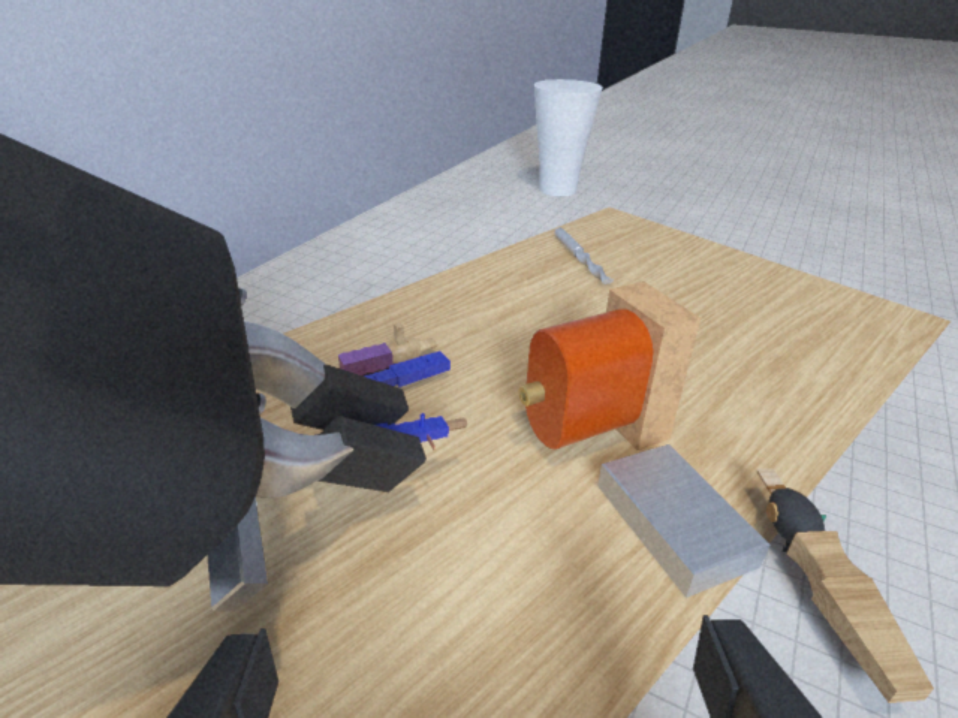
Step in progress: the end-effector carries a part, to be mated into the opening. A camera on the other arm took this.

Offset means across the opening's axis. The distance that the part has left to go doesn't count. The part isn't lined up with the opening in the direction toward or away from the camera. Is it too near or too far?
Too far
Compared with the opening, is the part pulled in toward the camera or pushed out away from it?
Pushed out
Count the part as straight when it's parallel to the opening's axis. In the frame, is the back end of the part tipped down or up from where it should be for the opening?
up
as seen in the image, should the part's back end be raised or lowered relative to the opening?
it should be lowered.
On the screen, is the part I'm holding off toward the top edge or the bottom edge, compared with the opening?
bottom
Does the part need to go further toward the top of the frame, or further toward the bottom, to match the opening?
Further toward the top
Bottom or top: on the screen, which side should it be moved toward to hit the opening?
top
